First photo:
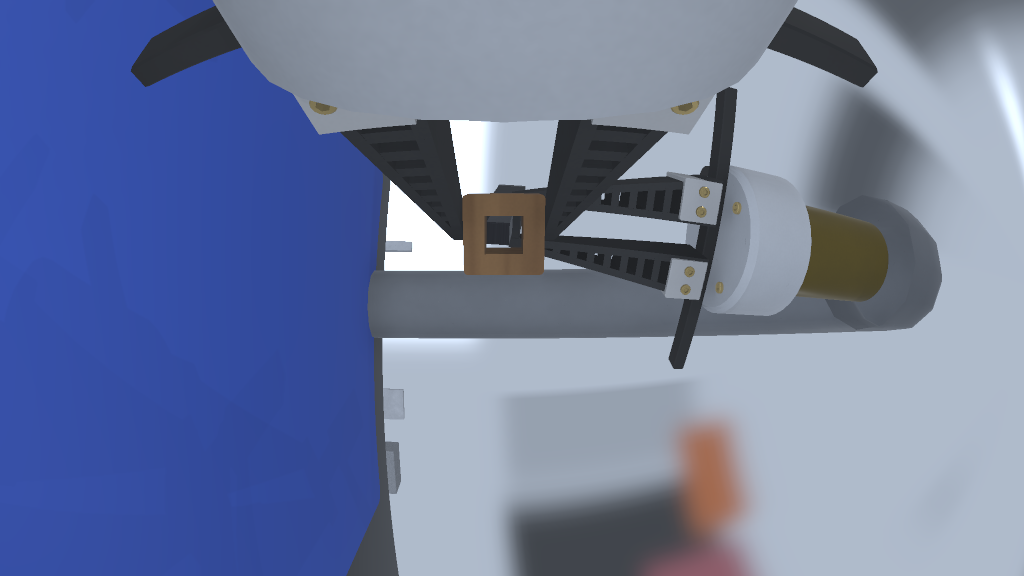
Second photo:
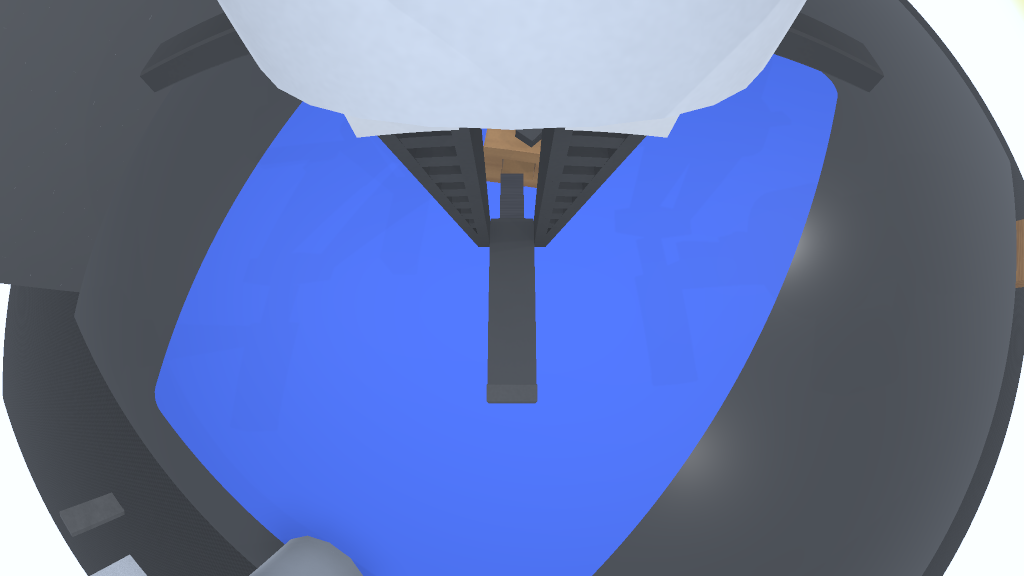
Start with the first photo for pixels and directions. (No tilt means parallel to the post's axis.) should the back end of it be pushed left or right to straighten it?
left
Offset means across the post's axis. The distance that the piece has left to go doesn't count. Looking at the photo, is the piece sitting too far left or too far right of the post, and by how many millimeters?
Too far right, 1.6 mm
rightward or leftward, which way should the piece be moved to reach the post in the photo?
leftward
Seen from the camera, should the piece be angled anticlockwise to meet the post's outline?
No
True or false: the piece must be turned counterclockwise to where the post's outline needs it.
False
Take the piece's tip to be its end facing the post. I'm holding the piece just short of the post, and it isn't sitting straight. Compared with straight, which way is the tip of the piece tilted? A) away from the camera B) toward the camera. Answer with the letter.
A
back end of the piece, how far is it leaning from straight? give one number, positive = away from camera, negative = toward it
-8°
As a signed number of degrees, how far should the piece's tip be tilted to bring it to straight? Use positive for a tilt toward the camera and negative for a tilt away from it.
+8°
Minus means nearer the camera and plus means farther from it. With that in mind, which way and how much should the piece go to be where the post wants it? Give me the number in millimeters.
+2.7 mm
